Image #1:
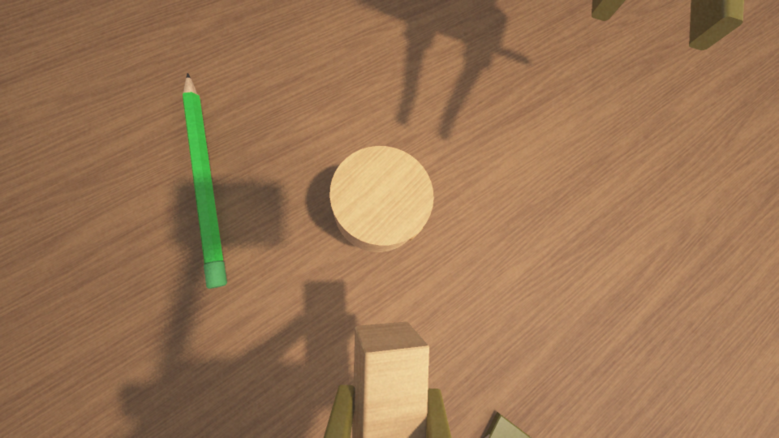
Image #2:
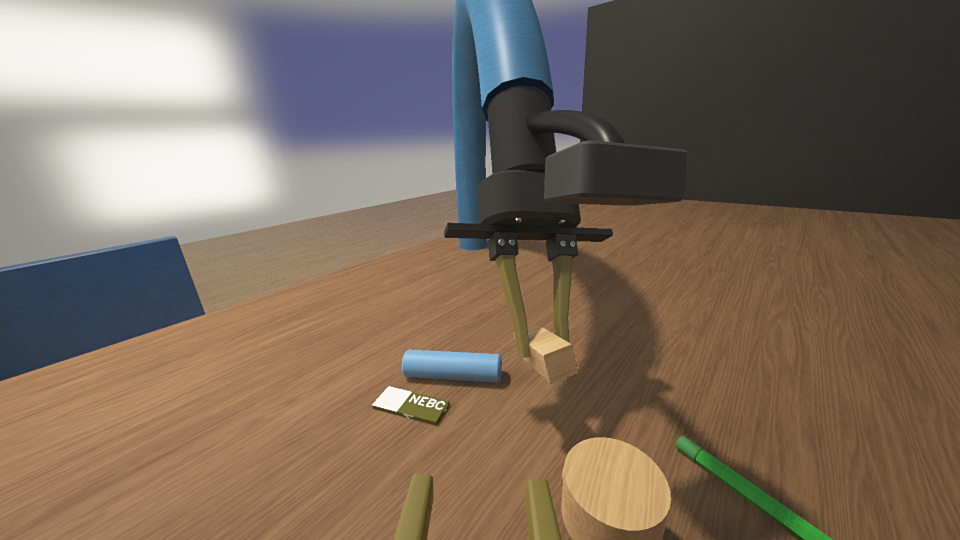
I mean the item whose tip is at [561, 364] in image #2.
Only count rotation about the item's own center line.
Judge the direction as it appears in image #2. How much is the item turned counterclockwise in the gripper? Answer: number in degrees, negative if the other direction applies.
+17.1
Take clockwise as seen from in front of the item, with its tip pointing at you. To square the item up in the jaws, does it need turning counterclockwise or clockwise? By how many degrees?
17.1° clockwise
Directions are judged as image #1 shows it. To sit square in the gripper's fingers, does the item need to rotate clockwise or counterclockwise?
Clockwise
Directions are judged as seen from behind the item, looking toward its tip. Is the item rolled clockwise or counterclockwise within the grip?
Clockwise
